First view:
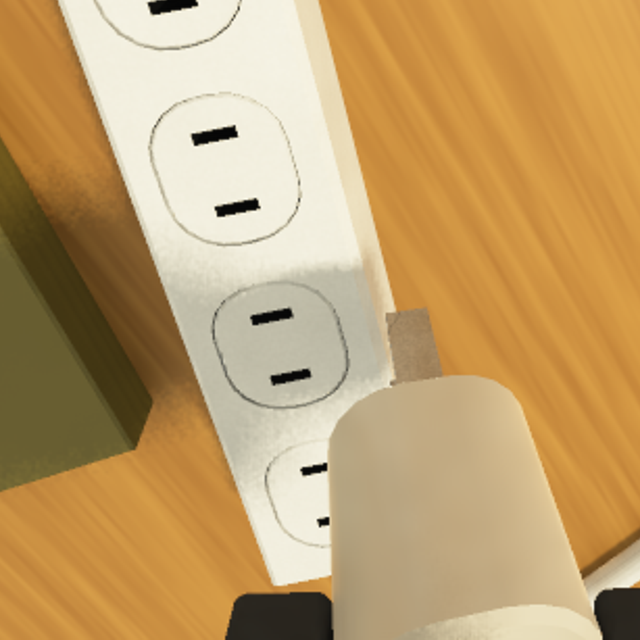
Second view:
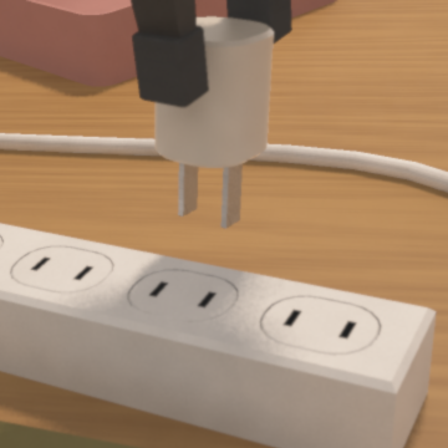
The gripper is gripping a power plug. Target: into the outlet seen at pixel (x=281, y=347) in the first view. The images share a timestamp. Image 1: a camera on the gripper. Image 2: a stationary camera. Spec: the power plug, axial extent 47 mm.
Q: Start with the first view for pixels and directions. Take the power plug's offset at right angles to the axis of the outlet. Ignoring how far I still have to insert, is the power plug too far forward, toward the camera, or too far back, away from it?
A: It's too far forward.
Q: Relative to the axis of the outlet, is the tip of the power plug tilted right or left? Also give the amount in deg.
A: 6° left
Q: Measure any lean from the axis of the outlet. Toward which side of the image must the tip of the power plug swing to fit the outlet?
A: Right
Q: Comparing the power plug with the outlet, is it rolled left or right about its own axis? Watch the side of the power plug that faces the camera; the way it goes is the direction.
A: Right
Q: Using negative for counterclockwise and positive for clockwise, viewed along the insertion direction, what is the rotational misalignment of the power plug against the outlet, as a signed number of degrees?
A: +9°
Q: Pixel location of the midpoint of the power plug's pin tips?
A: (408, 346)
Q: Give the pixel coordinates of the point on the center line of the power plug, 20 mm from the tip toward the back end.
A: (429, 461)
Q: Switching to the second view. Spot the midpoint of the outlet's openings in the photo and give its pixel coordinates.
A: (182, 294)
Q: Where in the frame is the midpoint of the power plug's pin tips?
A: (208, 218)
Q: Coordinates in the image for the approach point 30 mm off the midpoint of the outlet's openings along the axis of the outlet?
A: (175, 178)
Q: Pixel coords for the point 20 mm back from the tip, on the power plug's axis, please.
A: (211, 141)
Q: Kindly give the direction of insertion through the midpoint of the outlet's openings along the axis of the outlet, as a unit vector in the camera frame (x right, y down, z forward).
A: [0.08, 0.84, 0.53]
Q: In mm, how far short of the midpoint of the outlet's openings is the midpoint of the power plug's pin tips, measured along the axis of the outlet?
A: 8.7 mm
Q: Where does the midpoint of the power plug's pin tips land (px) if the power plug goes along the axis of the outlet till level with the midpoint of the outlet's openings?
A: (210, 249)
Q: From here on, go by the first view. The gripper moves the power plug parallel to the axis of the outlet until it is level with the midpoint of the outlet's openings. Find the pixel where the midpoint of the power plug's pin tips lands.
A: (406, 307)
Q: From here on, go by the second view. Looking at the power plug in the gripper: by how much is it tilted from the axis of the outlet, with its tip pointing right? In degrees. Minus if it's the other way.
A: -4
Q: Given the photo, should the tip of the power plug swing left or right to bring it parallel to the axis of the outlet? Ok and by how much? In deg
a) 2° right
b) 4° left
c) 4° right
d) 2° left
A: c
